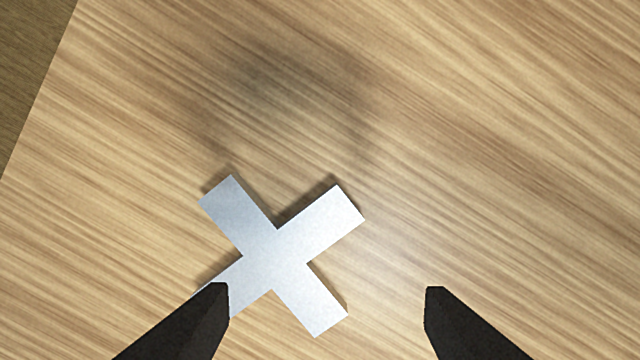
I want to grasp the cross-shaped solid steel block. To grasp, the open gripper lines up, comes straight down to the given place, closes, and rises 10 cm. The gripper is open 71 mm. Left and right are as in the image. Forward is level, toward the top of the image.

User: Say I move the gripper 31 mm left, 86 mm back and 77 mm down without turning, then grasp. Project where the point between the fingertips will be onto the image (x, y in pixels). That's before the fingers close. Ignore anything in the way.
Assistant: (279, 355)

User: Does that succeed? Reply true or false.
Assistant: false

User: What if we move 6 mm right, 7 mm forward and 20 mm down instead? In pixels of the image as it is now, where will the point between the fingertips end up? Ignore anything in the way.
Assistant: (341, 261)
